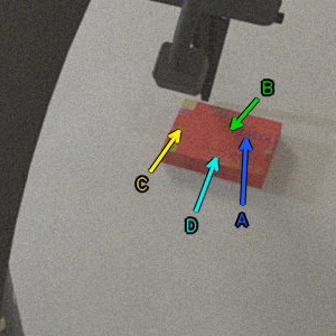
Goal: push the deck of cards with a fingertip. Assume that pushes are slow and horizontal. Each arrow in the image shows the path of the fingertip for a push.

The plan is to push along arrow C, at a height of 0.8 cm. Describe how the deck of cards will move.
It slides, and turns clockwise by about 30° (seen from above).
